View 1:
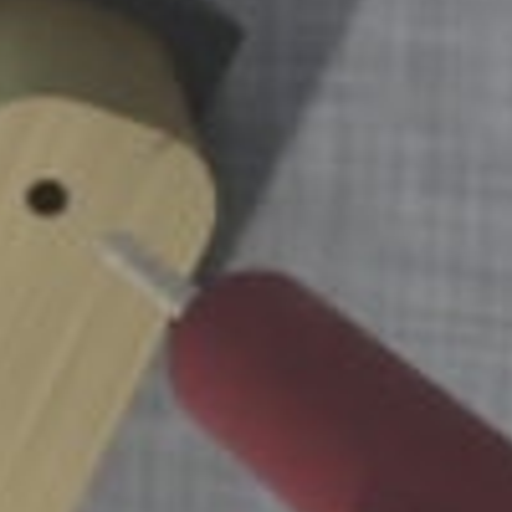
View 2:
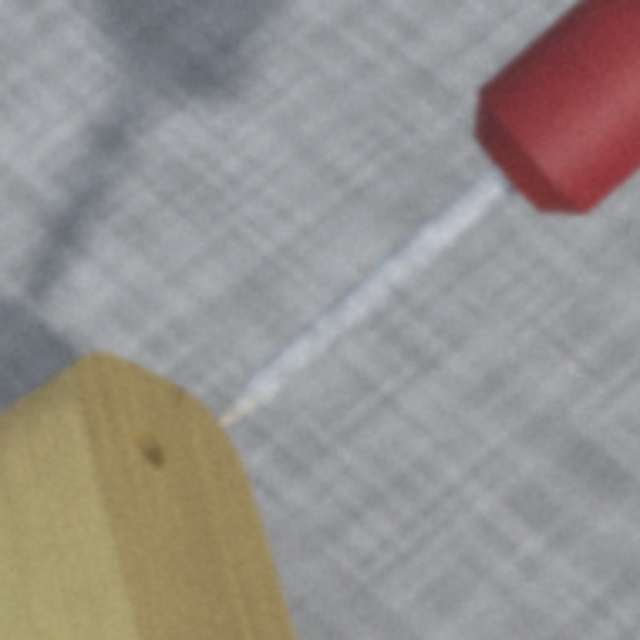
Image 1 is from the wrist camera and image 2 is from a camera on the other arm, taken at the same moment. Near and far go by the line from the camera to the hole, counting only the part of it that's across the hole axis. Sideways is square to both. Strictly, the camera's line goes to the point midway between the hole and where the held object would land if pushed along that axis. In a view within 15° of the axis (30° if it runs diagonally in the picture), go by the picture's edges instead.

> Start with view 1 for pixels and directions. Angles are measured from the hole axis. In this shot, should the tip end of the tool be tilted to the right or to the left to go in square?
It should be tilted to the right.

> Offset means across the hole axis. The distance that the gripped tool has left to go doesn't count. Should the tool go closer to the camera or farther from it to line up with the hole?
Closer

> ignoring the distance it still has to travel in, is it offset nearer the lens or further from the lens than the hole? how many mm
further from the lens, 1.2 mm

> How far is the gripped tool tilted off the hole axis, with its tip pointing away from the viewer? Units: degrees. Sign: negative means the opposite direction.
+8

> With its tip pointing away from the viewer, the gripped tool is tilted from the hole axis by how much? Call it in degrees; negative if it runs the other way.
+8

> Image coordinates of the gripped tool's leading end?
(101, 231)

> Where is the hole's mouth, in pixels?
(47, 198)

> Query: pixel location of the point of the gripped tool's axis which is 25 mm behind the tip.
(245, 351)

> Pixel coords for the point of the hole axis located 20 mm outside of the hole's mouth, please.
(85, 352)

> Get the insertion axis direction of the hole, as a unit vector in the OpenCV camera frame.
[-0.22, -0.57, 0.80]

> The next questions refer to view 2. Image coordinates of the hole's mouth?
(150, 447)

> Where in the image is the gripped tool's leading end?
(220, 424)

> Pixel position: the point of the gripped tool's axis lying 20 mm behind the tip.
(462, 212)

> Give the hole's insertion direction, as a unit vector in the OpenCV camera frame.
[-0.71, 0.44, 0.56]

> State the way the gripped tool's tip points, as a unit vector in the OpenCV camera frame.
[-0.71, 0.62, 0.33]

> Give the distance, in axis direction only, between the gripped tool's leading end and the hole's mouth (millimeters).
3.7

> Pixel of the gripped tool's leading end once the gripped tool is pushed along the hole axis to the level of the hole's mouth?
(177, 452)

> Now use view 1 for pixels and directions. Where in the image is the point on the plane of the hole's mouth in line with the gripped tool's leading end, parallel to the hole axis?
(93, 204)
